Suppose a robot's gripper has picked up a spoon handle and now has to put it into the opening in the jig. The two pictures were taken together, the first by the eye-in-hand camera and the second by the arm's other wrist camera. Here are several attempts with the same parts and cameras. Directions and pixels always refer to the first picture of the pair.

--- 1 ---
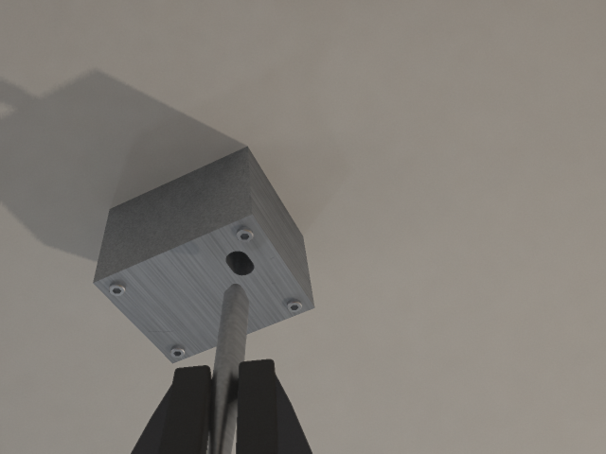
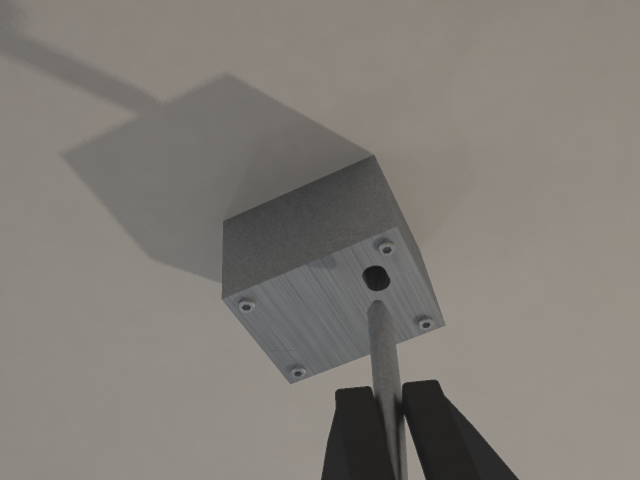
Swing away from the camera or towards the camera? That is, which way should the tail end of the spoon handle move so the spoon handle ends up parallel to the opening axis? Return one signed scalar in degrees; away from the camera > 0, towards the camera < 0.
0

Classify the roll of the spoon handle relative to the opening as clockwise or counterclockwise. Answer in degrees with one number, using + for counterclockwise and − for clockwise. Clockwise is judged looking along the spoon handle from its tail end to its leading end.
2

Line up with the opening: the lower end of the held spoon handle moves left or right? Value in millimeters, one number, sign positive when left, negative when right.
-1.0

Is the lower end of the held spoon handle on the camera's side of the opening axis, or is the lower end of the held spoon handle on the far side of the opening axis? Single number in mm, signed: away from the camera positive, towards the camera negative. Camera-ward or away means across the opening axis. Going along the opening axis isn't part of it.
1.0

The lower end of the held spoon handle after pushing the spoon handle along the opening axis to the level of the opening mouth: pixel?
(236, 265)

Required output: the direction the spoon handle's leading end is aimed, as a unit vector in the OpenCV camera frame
[0.00, -0.63, 0.78]

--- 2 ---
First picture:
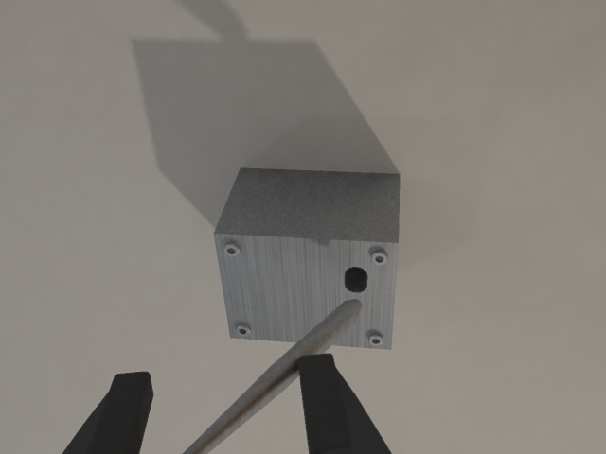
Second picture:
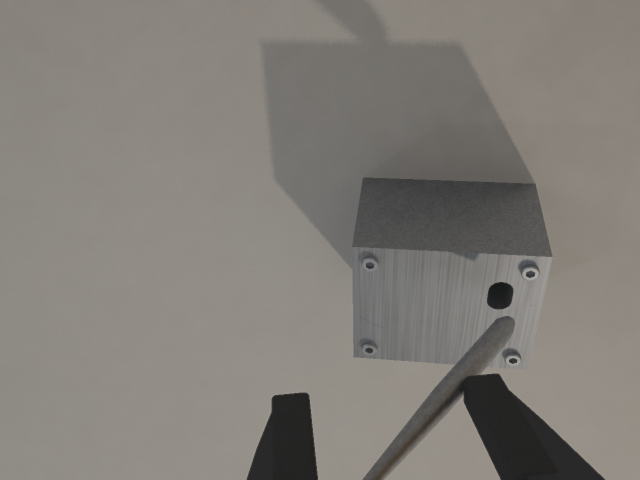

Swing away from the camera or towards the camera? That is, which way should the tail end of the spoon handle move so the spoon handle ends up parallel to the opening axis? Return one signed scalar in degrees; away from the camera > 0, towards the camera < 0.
0

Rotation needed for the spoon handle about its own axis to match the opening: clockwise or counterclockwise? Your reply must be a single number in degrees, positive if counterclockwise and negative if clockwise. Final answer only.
13

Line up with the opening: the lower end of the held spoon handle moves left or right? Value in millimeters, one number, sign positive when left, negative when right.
1.0

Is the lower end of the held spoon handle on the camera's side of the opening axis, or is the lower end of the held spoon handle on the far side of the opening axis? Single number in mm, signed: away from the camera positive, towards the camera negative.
-1.0

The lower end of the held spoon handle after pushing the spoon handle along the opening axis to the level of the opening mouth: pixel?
(359, 278)

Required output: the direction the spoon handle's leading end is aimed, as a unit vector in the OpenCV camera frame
[0.64, -0.46, 0.62]

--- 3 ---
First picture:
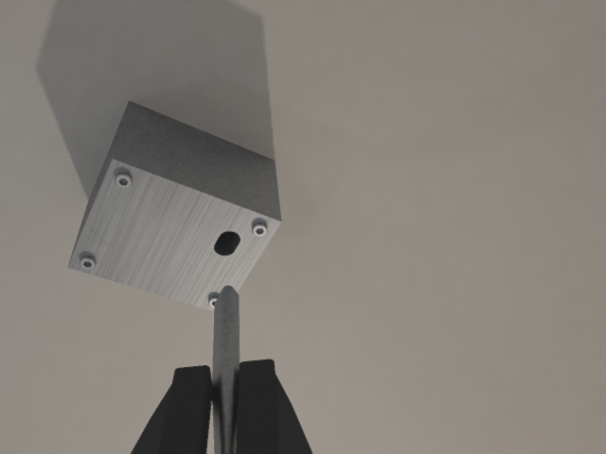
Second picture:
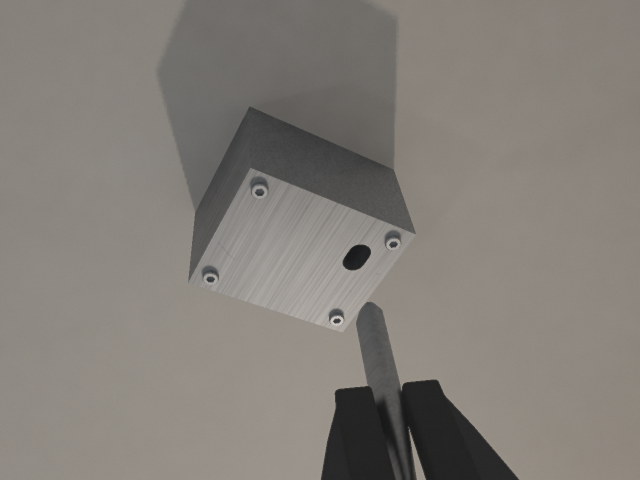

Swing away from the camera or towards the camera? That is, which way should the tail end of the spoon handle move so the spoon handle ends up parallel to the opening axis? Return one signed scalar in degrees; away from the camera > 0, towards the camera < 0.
0

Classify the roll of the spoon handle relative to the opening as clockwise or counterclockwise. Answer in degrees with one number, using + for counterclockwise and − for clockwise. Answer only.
0

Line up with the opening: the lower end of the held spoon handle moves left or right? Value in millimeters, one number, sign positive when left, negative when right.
0.0

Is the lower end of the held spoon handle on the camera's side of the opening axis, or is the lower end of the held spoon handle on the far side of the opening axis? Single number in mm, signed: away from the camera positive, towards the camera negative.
0.4

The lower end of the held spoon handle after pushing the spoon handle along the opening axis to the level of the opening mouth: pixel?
(227, 244)

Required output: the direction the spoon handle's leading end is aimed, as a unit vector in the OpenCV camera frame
[-0.09, -0.61, 0.79]

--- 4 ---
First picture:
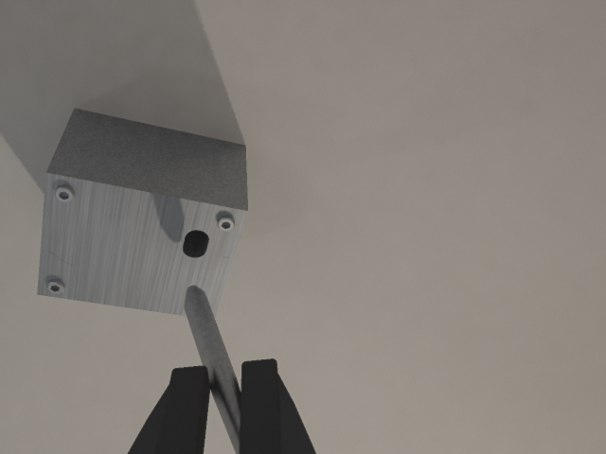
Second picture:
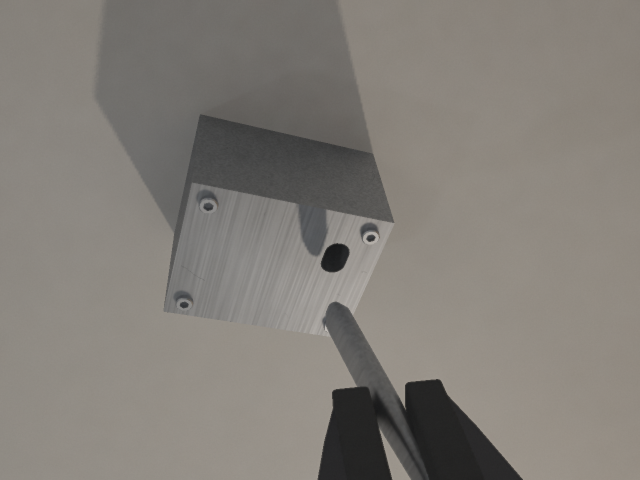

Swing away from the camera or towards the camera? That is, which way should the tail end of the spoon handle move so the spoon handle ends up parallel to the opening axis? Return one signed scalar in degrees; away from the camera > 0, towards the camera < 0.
-1

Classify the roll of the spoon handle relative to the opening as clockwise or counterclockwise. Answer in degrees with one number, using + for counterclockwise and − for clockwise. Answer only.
0

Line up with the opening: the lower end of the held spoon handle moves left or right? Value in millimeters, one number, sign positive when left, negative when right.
-0.2

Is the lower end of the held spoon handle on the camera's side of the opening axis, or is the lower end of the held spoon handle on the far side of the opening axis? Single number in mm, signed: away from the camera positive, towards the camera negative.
10.4

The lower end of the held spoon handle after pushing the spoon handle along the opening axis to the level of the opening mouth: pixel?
(193, 269)

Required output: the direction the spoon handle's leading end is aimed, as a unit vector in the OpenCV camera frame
[-0.36, -0.62, 0.70]

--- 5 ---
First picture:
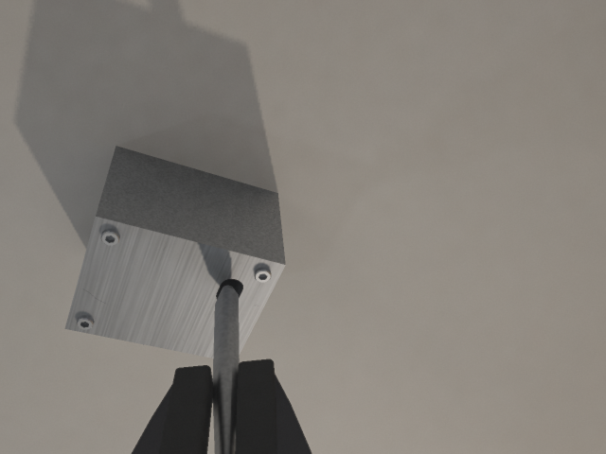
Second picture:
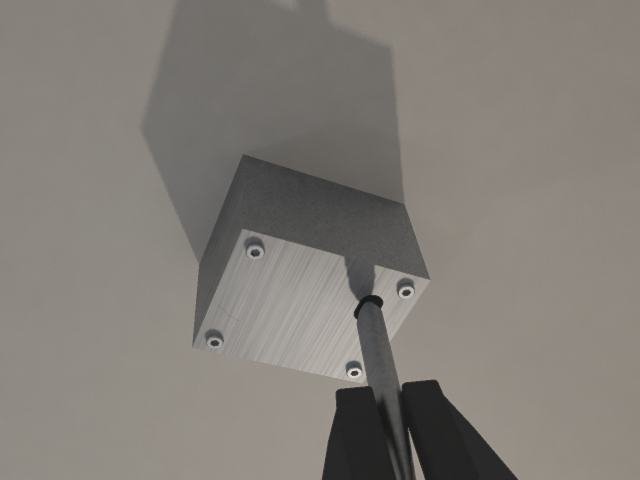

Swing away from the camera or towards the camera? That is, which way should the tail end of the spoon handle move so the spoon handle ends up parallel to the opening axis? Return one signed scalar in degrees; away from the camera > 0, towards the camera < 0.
0

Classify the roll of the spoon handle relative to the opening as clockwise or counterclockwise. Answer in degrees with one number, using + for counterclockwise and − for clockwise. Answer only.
0

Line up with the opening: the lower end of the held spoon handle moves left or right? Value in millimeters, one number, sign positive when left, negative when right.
-0.9

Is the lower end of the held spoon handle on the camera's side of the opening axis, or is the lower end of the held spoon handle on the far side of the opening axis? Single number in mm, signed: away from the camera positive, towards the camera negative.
-2.0

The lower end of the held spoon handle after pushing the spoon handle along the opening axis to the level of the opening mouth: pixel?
(226, 287)

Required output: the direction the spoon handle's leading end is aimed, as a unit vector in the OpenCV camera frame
[-0.09, -0.61, 0.79]

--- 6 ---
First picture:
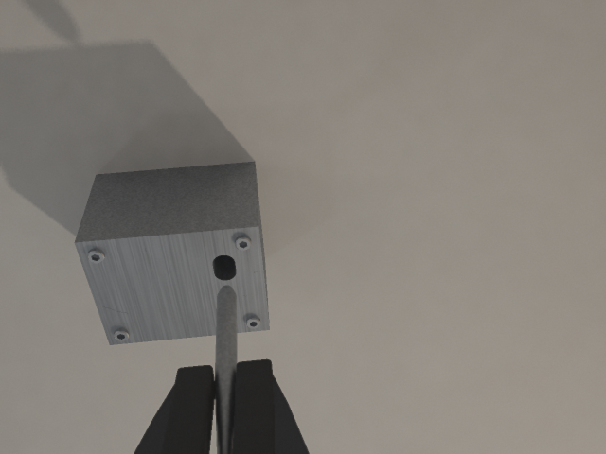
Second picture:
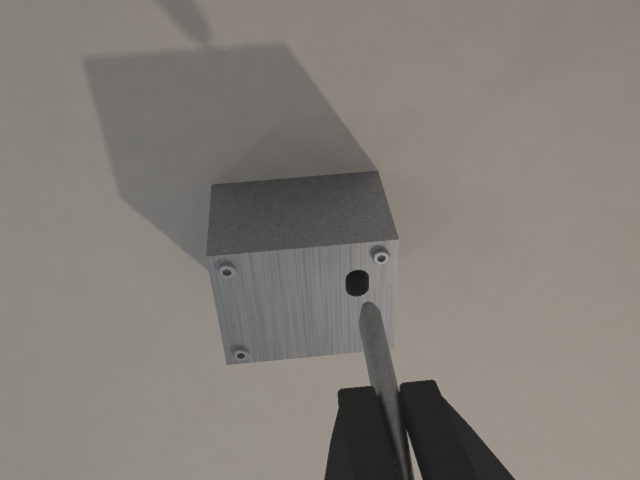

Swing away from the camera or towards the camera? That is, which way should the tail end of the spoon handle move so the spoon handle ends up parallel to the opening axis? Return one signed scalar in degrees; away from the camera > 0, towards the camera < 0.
0

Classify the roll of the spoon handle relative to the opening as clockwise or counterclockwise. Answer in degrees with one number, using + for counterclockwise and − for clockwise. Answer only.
-6

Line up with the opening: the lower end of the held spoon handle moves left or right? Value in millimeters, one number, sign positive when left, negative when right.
0.8

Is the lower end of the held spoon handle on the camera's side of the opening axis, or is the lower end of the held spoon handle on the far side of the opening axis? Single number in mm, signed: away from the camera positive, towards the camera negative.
-2.3

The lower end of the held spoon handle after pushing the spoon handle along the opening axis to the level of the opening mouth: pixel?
(227, 262)

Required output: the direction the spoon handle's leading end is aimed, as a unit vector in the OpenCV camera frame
[-0.09, -0.61, 0.79]
